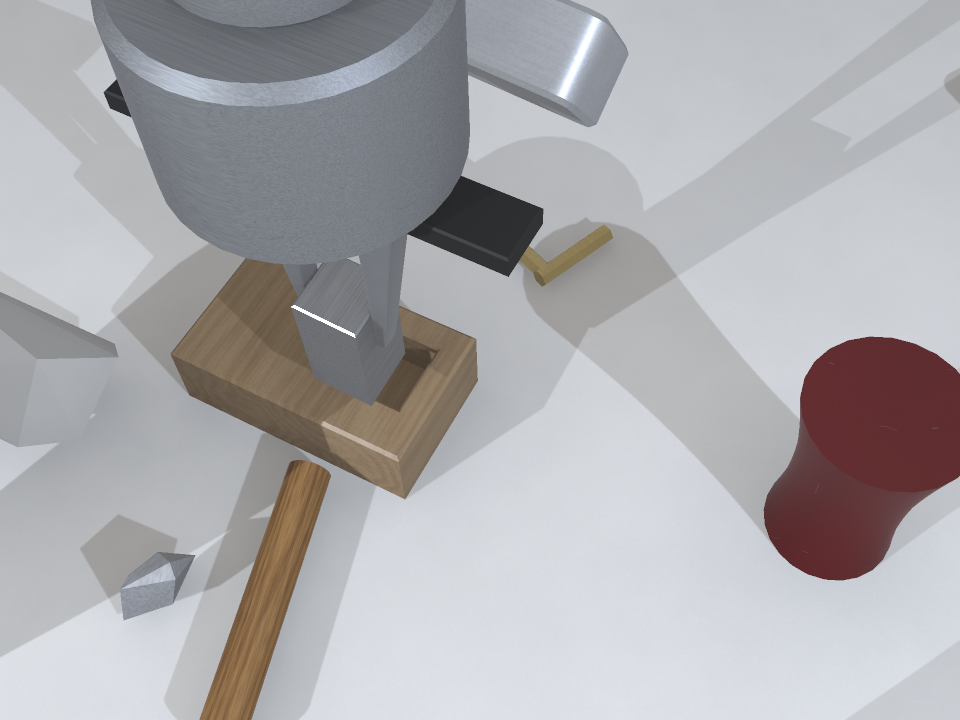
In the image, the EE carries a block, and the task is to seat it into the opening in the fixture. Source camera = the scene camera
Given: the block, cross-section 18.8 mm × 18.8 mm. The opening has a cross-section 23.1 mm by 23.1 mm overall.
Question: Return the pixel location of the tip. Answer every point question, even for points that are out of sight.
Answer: (360, 366)
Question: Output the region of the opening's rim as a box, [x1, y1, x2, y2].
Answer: [330, 319, 437, 408]
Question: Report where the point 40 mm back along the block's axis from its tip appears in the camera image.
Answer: (343, 294)
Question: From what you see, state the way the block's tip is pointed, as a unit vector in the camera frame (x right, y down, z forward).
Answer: [0.02, 0.46, 0.89]
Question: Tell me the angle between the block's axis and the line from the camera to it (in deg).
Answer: 28°
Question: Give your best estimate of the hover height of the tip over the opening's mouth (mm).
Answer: 12.8 mm
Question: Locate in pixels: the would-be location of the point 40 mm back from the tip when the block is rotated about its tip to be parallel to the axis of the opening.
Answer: (343, 283)
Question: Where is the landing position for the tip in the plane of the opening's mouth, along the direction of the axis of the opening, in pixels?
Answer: (364, 389)
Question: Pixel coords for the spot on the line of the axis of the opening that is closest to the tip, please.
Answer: (380, 339)
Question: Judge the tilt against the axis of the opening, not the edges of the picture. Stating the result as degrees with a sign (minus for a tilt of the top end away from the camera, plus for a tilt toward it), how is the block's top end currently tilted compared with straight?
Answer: +5°
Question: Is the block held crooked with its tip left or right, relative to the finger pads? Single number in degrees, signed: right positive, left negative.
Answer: -2
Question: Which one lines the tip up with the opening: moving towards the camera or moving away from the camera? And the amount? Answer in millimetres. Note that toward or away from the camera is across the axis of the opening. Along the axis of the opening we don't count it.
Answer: away, 7.7 mm
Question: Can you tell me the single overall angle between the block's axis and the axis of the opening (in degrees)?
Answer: 5°
